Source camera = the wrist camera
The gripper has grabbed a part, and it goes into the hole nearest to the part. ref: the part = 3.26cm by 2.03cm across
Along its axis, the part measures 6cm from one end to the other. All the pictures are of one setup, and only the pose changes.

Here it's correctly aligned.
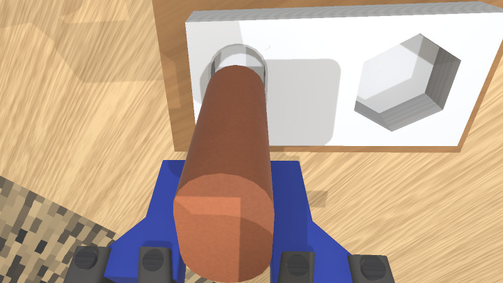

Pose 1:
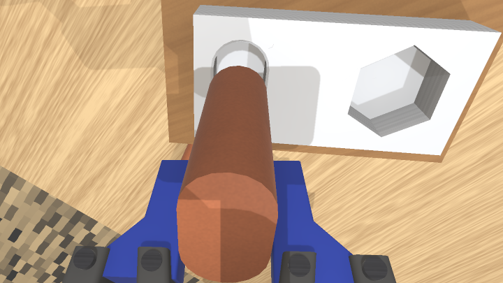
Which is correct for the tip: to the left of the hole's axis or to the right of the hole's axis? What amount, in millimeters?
left, 0.1 mm
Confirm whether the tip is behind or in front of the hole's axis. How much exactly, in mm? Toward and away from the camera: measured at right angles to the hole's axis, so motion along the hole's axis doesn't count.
behind, 0.6 mm
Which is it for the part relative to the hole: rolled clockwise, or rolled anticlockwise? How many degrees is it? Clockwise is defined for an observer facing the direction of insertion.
0°
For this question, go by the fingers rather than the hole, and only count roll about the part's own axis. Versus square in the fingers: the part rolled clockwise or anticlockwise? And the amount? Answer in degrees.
clockwise, 5°
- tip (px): (236, 110)
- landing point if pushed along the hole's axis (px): (238, 85)

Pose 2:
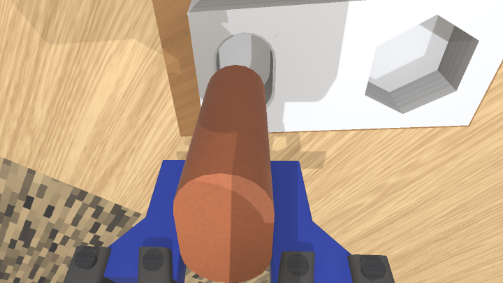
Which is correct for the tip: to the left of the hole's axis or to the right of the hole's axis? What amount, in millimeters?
left, 3.2 mm
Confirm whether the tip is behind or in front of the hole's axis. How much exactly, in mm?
behind, 2.8 mm
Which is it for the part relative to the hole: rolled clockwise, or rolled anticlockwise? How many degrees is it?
clockwise, 2°
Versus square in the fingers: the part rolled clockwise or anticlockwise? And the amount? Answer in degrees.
0°
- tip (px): (236, 109)
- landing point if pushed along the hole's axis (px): (236, 84)

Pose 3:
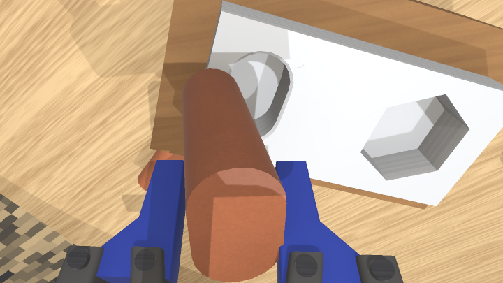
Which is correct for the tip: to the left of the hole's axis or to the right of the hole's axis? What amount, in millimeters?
left, 15.1 mm
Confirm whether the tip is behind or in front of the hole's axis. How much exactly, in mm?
behind, 2.9 mm
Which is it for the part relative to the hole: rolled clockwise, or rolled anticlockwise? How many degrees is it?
anticlockwise, 17°
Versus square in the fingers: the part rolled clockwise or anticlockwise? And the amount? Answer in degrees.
0°
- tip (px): (212, 113)
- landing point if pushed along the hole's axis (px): (212, 110)
